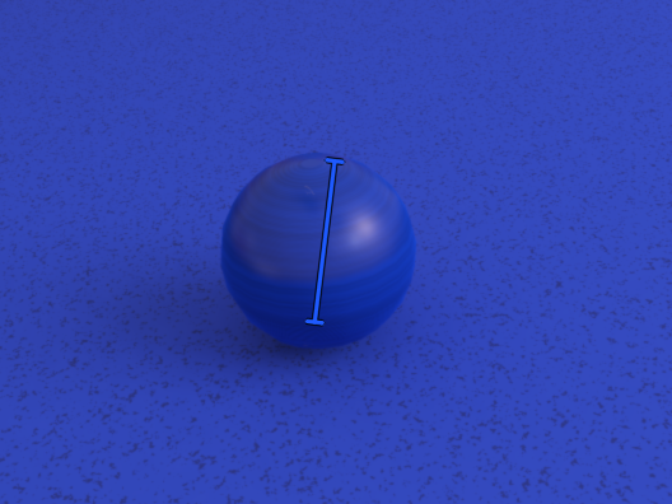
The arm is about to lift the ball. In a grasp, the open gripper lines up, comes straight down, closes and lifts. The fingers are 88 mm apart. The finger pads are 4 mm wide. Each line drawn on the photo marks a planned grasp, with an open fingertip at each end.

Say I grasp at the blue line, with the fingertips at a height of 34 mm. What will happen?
It's held firmly, and lifts cleanly.
